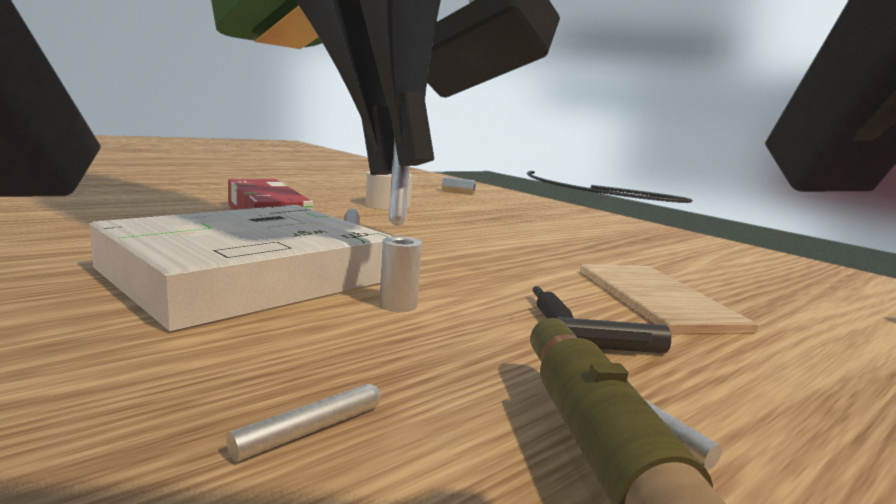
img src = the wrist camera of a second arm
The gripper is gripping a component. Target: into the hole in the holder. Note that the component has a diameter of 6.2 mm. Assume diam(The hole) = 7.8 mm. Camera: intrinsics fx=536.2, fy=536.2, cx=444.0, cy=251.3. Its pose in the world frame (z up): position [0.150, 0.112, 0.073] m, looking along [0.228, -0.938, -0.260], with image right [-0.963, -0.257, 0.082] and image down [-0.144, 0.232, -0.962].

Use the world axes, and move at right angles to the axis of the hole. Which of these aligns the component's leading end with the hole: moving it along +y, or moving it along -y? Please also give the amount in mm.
-y, 4.8 mm
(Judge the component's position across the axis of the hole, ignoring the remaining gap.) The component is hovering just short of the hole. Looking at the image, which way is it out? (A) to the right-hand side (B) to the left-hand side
B
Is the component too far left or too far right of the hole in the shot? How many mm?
Left, 2.3 mm
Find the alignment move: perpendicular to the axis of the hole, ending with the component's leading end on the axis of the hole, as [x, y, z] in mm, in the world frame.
[-0.8, -4.8, 0.0]
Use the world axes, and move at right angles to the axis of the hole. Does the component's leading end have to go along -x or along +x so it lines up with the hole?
-x
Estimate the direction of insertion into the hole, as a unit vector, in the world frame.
[0.00, 0.00, -1.00]
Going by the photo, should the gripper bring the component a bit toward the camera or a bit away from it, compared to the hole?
A bit away from the camera, 4.3 mm.
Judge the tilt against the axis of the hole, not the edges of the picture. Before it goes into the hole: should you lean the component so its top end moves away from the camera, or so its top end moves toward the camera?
toward
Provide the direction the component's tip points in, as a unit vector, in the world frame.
[-0.14, 0.42, -0.90]
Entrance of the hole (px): [402, 241]
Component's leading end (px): [396, 225]
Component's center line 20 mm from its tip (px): [400, 171]
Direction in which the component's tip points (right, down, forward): [-0.05, 0.98, -0.19]
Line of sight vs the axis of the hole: 76°
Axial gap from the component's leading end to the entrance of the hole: 6.7 mm
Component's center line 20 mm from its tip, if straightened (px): [400, 168]
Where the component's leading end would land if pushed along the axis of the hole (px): [395, 243]
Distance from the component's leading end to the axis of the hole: 4.9 mm
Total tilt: 26°
